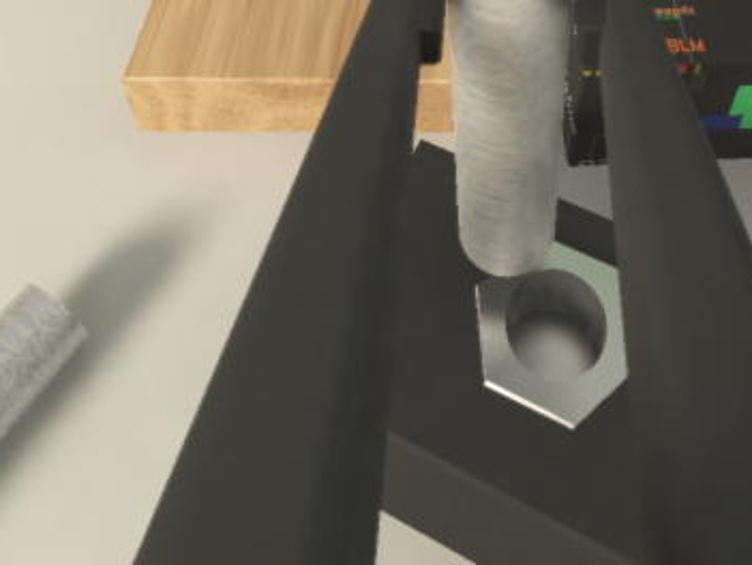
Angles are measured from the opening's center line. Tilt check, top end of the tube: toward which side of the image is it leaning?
Left
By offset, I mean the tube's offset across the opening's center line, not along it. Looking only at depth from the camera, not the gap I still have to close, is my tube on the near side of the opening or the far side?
It's on the far side.
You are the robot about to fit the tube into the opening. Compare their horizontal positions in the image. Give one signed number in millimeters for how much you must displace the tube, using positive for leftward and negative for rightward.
-11 mm
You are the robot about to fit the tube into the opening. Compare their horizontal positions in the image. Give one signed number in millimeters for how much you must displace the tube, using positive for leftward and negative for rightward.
-11 mm
